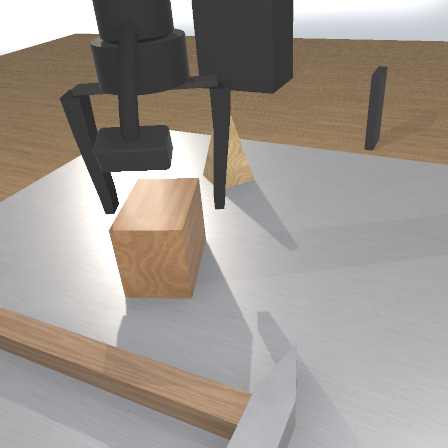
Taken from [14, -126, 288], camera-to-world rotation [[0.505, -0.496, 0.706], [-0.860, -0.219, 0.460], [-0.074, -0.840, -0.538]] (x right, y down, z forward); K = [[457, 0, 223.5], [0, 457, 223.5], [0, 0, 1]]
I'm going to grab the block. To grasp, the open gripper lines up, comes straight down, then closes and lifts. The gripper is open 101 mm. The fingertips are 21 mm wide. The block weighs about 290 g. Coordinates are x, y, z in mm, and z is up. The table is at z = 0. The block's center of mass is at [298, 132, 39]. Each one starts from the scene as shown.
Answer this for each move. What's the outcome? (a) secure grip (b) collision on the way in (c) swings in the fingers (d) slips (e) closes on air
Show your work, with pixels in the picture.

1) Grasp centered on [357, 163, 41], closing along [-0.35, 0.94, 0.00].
Open fingertips: [129, 199] and [216, 201]
Their height above the table: 41 mm
Way in: clear.
Between the pads: nothing. They close 5 mm to the side of it.
Answer: e

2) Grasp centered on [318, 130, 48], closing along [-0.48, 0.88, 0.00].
Open fingertips: [126, 220] and [225, 215]
Their height above the table: 48 mm
Way in: clear.
The fingers overlap it by 29 mm from their tips.
Width at the pads: 66 mm
Once gripped, the pads press on it about 5° from head-on.
Weight: about 290 g
Center of mass: [163, 235], 17 mm horizontally from the middle of where it's gripped
The pads can hold that.
Answer: a

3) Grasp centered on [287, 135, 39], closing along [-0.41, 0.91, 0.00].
Open fingertips: [104, 240] and [205, 240]
Their height above the table: 39 mm
Way in: clear.
The fingers overlap it by 38 mm from their tips.
Width at the pads: 65 mm
Once gripped, the pads press on it head-on.
Weight: about 290 g
Center of mass: [163, 235], 8 mm horizontally from the middle of where it's gripped
The pads can hold that.
Answer: a

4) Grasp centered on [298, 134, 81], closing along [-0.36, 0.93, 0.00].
Open fingertips: [105, 197] and [207, 199]
Their height above the table: 81 mm
Way in: clear.
Between the pads: nothing. They close 3 mm short of it.
Answer: e

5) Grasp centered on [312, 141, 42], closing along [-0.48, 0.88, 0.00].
Open fingertips: [115, 225] and [213, 221]
Their height above the table: 42 mm
Way in: clear.
The fingers overlap it by 35 mm from their tips.
Width at the pads: 65 mm
Once gripped, the pads press on it head-on.
Weight: about 290 g
Center of mass: [163, 235], 17 mm horizontally from the middle of where it's gripped
The pads can hold that.
Answer: a

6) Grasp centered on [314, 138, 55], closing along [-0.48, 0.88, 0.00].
Open fingertips: [116, 215] and [216, 210]
Their height above the table: 55 mm
Way in: clear.
The fingers overlap it by 23 mm from their tips.
Width at the pads: 65 mm
Once gripped, the pads press on it about 5° from head-on.
Weight: about 290 g
Center of mass: [163, 235], 17 mm horizontally from the middle of where it's gripped
The pads can hold that.
Answer: a

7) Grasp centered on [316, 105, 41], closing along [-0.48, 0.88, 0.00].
Open fingertips: [145, 233] and [246, 228]
Their height above the table: 41 mm
Way in: a finger hits the block at [140, 196].
Answer: b

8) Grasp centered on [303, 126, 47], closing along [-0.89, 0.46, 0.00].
Open fingertips: [121, 245] and [213, 210]
Their height above the table: 47 mm
Way in: a finger hits the block at [119, 223].
Answer: b
